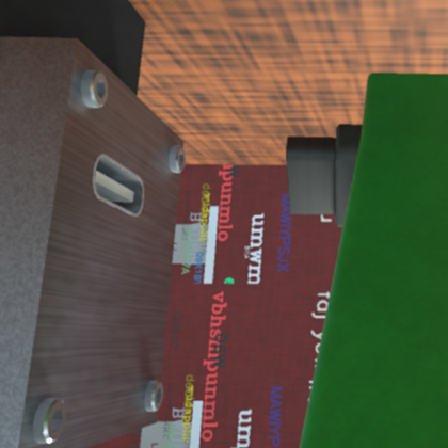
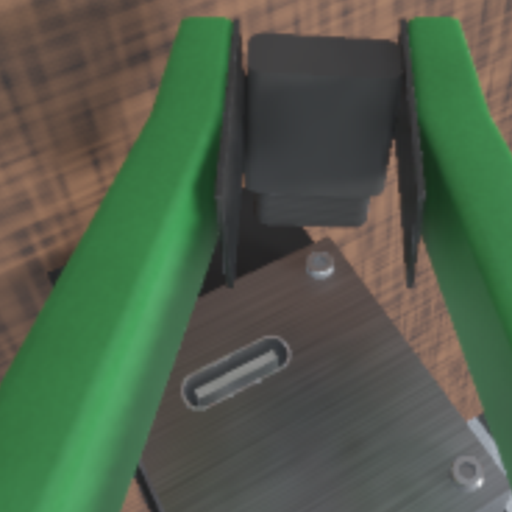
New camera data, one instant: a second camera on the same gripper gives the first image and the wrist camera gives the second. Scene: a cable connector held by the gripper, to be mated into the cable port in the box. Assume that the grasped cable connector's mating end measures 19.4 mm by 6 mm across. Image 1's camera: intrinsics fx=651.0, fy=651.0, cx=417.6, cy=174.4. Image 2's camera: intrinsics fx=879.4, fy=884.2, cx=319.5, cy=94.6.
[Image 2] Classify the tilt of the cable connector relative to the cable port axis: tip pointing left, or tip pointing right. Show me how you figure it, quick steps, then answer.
Tip at [310, 213]
30 mm back along its center line: [323, 78]
If it were straight, that would be at [312, 85]
The difference has a component of 11.1 px right
At about 6.77 px/mm, that's 11.1 / 6.77 = 1.6 mm
Its rear end leans asin(1.6 / 30) = 3° that way, so its tip points left
Final answer: left

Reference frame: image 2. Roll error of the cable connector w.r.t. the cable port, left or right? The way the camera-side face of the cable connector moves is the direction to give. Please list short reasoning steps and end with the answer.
Across its tip, its midline runs from [253, 211] to [366, 216]
Matched to the cable port, that would run from [260, 234] to [357, 194]
So it's rolled about 31° left
Final answer: left

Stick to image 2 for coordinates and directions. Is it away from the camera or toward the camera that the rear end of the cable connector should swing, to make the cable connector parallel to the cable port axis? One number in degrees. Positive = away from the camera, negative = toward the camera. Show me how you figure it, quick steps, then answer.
Tip at [310, 213]
30 mm back along its center line: [323, 78]
If it were straight, that would be at [312, 85]
The difference has a component of 6.9 px away from the camera
At about 4.68 px/mm, that's 6.9 / 4.68 = 1.5 mm
Its rear end leans asin(1.5 / 30) = 3° that way, so its tip points toward the camera
Final answer: -3

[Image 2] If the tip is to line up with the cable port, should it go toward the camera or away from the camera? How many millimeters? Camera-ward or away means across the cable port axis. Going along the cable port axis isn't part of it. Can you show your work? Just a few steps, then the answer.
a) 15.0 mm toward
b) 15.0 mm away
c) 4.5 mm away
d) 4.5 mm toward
Image 2: tip at [310, 213], cable port at [236, 371]
Image 1: tip at [288, 176], cable port at [120, 187]
Let g be the gap along the axis, d the offset away from image 2's camera, and s the offset to the right in image 2
s ≈ 13.7 mm
In image 2 it looks 23.8 mm out along the axis: 0.48 g + 0.87 d - 0.08 s = 23.8
In image 1 it looks 30.5 mm out along the axis: 0.93 g + 0.24 d + 0.29 s = 30.5
Solving: g = 24.6 mm, d = 15.0 mm
Final answer: a
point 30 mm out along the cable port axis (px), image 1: [300, 189]
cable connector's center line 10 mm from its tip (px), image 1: [339, 177]
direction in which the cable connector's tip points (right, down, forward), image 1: [-0.99, -0.01, -0.11]
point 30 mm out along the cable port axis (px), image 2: [227, 272]
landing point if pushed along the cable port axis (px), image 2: [309, 296]
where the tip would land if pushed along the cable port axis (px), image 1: [162, 174]

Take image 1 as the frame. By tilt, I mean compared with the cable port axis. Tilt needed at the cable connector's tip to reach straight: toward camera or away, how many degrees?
Away, 4°

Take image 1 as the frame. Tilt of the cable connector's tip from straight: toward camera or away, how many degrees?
Toward, 4°

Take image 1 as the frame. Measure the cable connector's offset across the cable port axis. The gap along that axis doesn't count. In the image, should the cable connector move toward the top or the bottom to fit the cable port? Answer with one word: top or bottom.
bottom
